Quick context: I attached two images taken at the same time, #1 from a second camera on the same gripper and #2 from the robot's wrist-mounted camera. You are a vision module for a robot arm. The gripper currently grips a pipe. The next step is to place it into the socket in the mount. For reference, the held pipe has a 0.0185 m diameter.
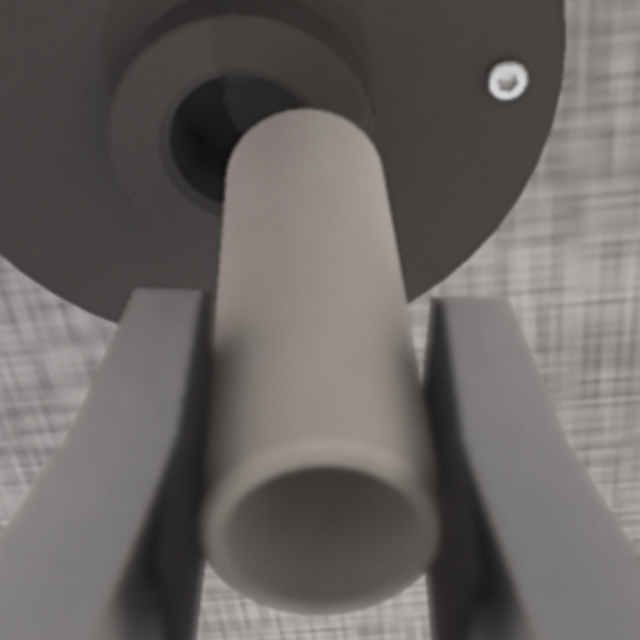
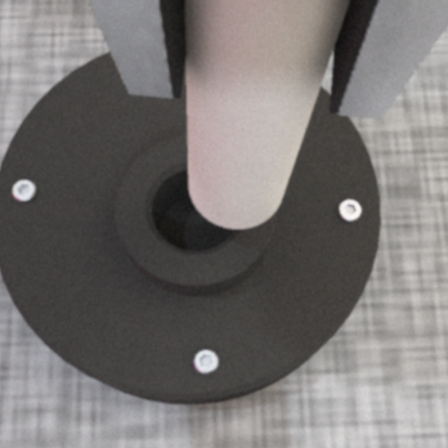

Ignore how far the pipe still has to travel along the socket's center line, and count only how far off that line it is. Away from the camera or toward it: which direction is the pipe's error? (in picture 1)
Toward the camera.

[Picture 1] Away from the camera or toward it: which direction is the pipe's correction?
Away from the camera.

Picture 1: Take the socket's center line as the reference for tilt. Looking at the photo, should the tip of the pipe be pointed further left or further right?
It should be pointed further right.

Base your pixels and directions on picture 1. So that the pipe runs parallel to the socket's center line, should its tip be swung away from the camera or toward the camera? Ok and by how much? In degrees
toward, 2 degrees

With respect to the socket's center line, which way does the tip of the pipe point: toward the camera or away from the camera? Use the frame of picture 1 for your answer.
away
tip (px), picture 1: (304, 182)
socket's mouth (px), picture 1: (241, 148)
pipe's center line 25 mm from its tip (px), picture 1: (310, 296)
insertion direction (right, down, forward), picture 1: [0.01, -0.61, 0.79]
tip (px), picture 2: (236, 184)
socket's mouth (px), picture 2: (195, 206)
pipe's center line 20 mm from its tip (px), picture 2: (245, 127)
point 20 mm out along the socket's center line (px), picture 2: (191, 162)
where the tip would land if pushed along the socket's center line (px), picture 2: (235, 206)
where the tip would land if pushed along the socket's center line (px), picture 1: (306, 142)
